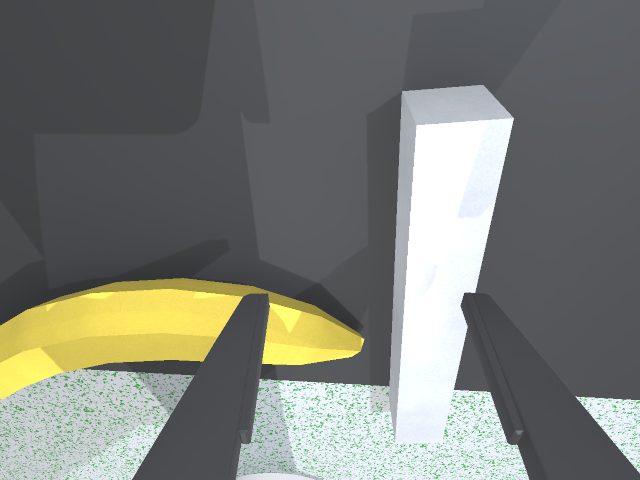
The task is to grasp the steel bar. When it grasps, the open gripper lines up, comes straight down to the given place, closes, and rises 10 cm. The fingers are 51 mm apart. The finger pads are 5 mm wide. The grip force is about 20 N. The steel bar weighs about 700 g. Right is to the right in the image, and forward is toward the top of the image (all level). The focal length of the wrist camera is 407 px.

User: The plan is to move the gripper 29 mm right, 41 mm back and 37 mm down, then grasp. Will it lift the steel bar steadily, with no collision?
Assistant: Yes.
